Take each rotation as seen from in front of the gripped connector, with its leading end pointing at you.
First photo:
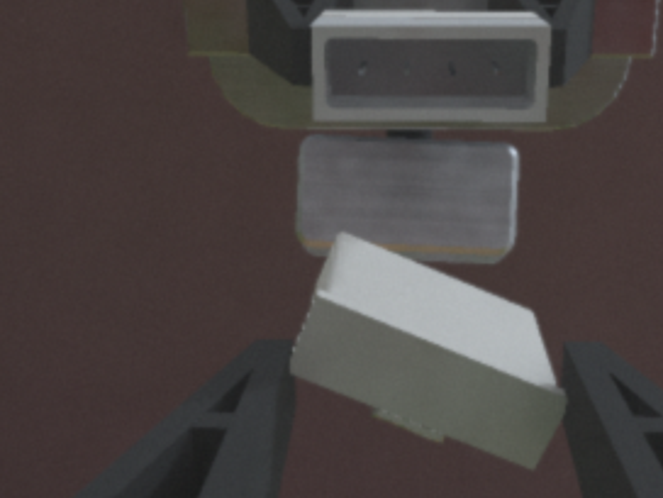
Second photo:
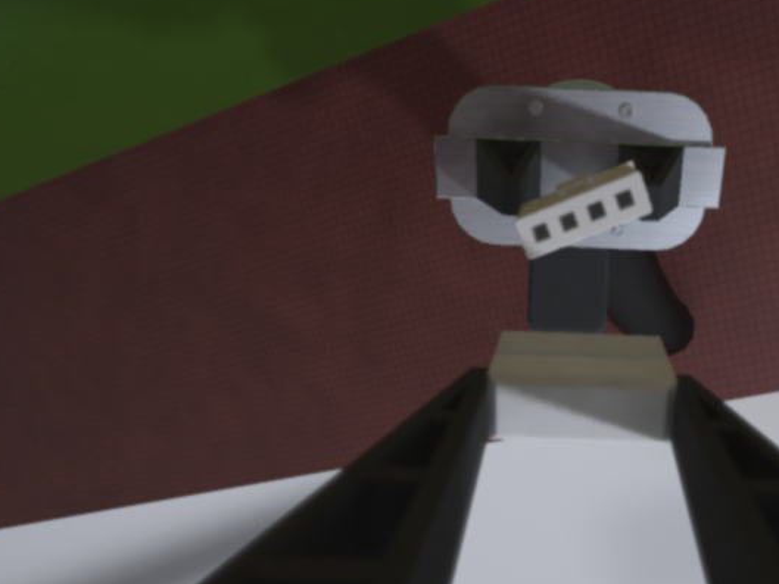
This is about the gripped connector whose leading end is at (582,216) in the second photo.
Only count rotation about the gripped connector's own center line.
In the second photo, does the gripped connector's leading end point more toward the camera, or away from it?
Toward
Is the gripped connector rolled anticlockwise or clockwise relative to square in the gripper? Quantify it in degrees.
Anticlockwise, 23.1 degrees
